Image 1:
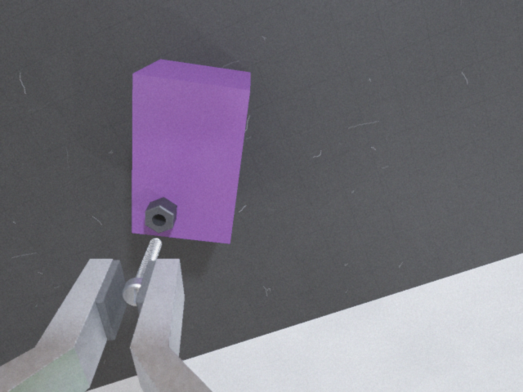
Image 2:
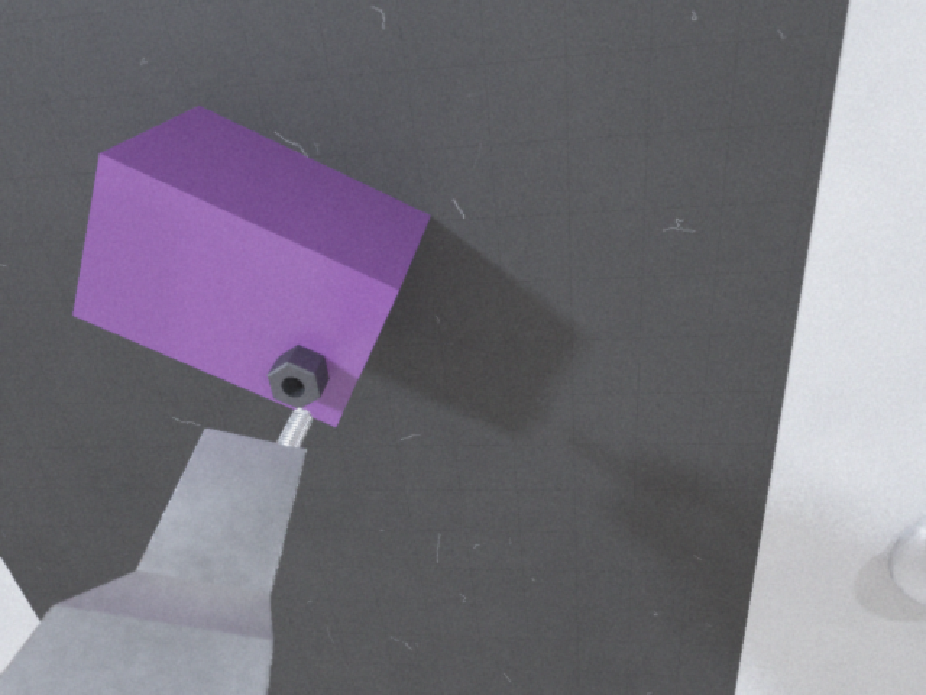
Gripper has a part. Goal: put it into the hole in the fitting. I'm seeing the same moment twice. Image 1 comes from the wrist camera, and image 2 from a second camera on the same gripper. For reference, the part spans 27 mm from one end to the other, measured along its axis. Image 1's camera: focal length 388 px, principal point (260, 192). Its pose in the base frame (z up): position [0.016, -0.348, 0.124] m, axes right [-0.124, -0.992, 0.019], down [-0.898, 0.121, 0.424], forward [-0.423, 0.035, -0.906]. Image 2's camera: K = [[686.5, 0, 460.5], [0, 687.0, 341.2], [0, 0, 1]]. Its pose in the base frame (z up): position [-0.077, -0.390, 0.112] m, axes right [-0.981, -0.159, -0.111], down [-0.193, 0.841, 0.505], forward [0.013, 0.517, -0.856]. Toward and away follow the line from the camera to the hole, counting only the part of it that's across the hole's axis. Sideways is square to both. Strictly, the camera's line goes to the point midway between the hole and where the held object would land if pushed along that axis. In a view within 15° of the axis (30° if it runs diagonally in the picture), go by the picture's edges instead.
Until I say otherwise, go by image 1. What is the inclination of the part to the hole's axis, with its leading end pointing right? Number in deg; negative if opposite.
-1
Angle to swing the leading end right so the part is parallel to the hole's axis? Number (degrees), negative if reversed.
1
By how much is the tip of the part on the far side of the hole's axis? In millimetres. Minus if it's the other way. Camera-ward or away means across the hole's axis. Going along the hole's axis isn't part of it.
3.8
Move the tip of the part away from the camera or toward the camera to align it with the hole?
toward
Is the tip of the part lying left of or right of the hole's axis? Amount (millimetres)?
right, 2.1 mm
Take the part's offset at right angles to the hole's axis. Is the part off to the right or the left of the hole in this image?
The right
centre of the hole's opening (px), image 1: (159, 220)
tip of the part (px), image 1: (156, 243)
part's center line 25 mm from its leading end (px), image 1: (137, 292)
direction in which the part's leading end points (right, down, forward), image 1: [-0.03, -0.43, 0.90]
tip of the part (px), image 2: (302, 416)
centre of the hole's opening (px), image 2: (293, 387)
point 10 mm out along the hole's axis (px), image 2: (275, 418)
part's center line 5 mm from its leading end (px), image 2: (294, 433)
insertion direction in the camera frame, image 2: [0.11, -0.50, 0.86]
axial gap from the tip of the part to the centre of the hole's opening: 7.8 mm
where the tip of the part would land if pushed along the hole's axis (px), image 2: (314, 393)
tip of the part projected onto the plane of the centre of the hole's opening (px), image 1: (161, 231)
